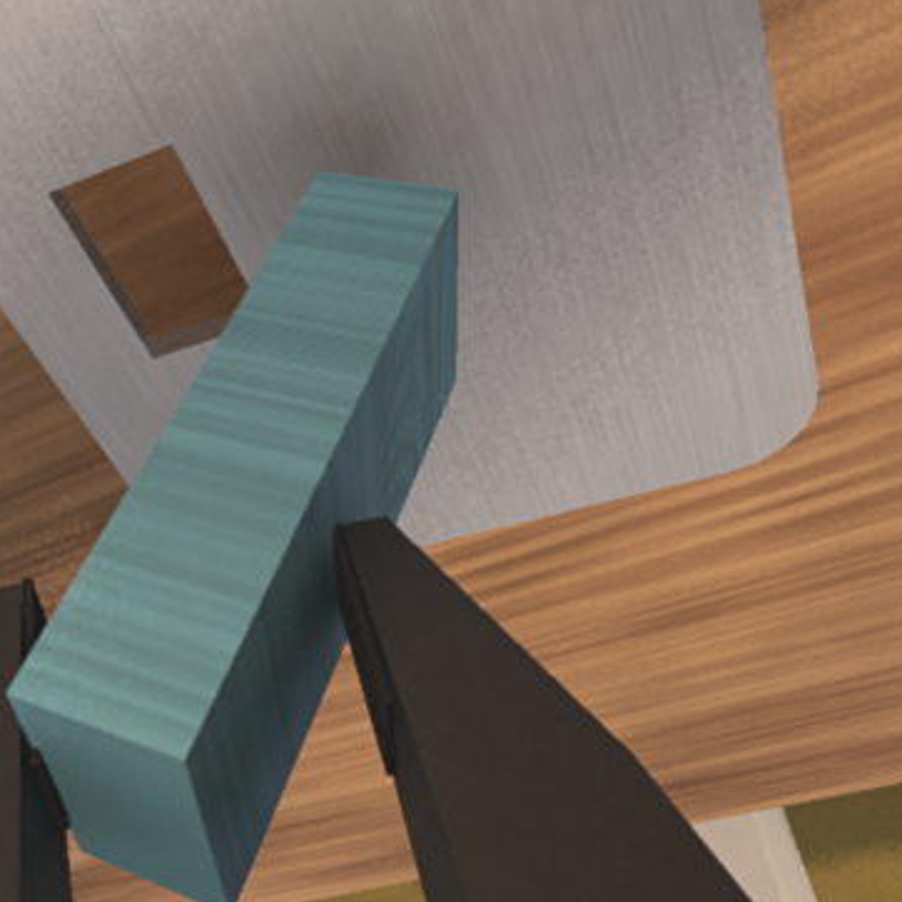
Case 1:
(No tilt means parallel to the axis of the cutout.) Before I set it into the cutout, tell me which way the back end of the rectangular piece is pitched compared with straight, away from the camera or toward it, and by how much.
Away from the camera by 3°
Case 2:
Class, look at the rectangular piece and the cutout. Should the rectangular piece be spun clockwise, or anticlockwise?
anticlockwise
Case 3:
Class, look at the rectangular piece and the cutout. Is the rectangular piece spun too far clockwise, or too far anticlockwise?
clockwise
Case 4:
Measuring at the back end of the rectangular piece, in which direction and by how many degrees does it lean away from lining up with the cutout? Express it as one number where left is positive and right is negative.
+24°
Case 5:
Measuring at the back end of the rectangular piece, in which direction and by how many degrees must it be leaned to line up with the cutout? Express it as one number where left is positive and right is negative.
-24°
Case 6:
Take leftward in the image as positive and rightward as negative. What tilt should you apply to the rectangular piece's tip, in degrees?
24°
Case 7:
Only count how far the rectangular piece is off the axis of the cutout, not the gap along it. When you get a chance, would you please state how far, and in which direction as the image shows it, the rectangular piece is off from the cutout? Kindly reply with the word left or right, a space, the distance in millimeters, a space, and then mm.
right 29.2 mm
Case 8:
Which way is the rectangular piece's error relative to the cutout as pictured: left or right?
Right
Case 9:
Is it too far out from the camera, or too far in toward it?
Too far in toward the camera, 2.9 mm.
